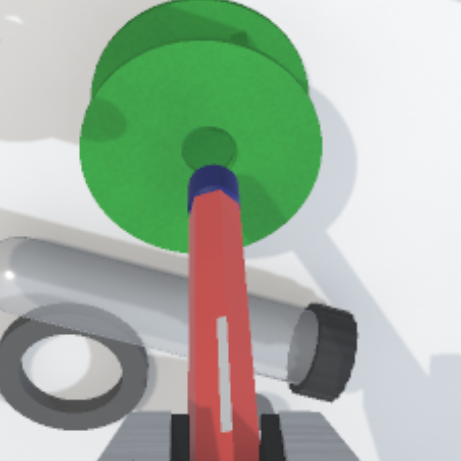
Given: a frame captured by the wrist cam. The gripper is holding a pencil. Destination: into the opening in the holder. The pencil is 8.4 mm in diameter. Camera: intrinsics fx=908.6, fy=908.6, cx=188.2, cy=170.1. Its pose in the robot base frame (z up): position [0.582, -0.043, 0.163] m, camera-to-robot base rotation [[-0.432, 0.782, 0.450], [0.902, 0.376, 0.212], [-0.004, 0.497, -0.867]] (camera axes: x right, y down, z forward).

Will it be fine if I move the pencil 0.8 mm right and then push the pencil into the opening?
Not yet. That move goes the wrong way. Shift the pencil 0.8 mm left. Then push it straight in.
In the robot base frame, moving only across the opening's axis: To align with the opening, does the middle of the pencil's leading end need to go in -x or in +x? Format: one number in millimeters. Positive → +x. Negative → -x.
-0.1
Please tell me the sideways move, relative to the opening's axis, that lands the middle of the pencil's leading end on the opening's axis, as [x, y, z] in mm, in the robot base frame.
[-0.1, -0.9, 0.0]
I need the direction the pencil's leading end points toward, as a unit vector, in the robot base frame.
[0.00, 0.00, -1.00]
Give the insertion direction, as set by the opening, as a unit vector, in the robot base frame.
[0.00, 0.00, -1.00]
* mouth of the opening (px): (207, 152)
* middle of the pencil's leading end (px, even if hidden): (213, 183)
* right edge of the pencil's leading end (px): (232, 182)
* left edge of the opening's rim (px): (181, 153)
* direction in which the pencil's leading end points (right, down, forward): [0.00, -0.50, 0.87]
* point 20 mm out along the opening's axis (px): (209, 213)
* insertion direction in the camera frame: [0.00, -0.50, 0.87]
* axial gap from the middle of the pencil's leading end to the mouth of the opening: 9.9 mm
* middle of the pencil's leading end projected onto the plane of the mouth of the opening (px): (212, 155)
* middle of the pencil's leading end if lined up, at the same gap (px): (208, 181)
